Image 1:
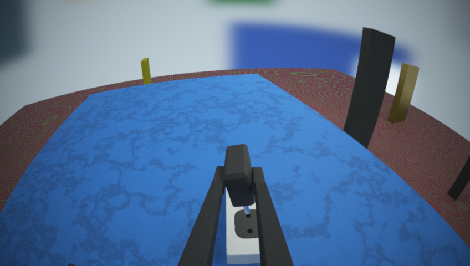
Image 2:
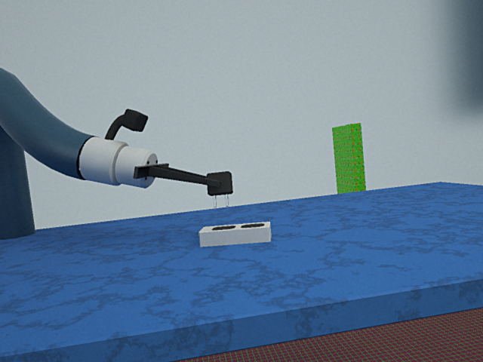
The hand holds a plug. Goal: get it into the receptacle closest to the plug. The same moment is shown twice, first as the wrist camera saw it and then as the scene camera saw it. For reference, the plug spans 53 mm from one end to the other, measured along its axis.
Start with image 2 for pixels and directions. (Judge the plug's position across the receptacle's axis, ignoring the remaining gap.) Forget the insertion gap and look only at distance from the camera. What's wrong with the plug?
Too far from the camera.
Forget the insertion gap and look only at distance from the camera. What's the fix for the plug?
Move it toward the camera.
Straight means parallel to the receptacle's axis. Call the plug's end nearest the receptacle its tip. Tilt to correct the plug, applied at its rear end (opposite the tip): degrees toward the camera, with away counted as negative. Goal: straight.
12°
